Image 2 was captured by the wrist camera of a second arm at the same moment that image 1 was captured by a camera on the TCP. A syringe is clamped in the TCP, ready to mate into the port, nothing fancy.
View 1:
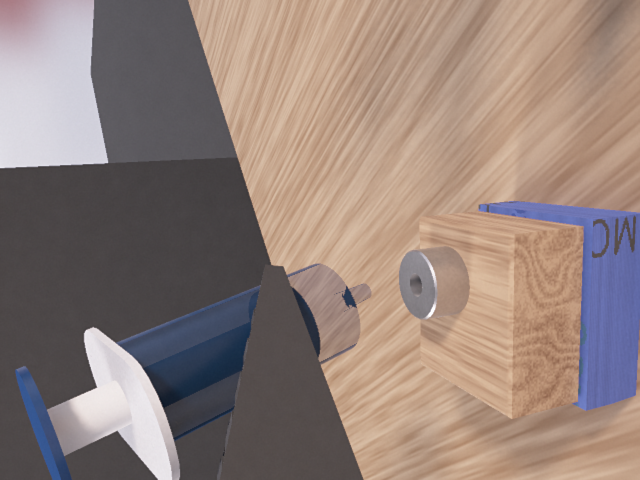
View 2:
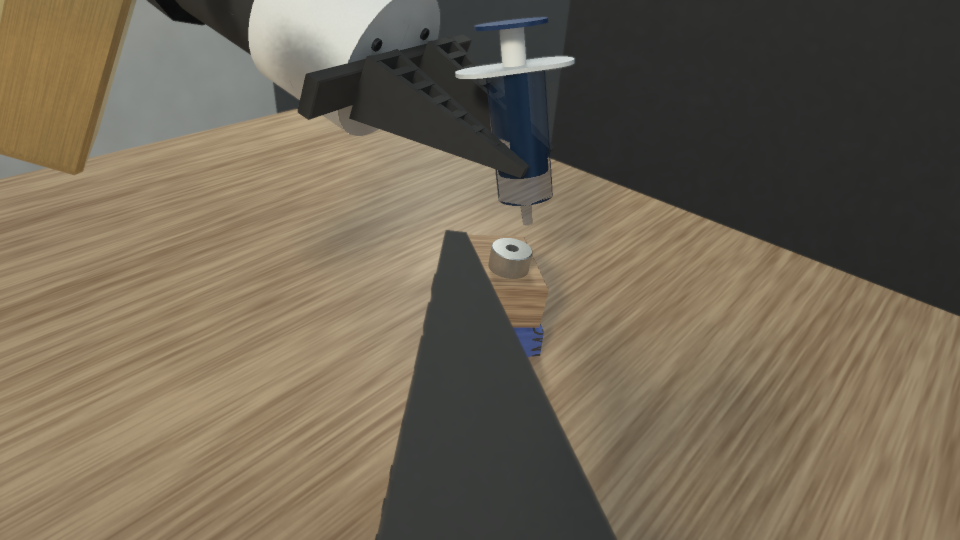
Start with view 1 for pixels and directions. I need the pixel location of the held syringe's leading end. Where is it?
(366, 290)
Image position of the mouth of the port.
(415, 284)
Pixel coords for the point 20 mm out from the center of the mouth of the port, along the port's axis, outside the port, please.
(343, 295)
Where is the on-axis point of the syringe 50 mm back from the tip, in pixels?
(183, 374)
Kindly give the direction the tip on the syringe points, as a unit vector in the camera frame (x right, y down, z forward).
[0.79, -0.29, 0.54]
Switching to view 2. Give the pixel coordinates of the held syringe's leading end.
(527, 223)
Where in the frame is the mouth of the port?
(512, 248)
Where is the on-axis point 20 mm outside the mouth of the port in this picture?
(520, 205)
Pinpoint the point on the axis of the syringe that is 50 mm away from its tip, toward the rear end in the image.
(517, 100)
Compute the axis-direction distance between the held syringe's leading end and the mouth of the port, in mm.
11.4 mm
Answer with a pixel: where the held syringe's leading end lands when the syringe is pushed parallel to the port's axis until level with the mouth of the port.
(522, 247)
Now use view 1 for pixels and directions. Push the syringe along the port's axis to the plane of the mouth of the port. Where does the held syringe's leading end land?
(405, 284)
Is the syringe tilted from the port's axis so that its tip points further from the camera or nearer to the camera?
Further
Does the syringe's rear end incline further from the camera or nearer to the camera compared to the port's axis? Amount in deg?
Nearer, 10°
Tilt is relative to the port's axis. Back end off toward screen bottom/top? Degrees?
Toward screen bottom, 13°
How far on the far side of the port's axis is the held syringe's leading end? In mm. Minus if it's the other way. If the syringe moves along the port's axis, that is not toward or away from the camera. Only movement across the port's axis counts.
4.9
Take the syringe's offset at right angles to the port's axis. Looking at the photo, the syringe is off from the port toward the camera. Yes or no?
No
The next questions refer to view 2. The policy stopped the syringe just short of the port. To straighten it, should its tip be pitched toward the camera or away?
Its tip should be pitched away from the camera.
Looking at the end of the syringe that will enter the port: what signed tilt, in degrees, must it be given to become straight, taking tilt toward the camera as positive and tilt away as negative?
-6°
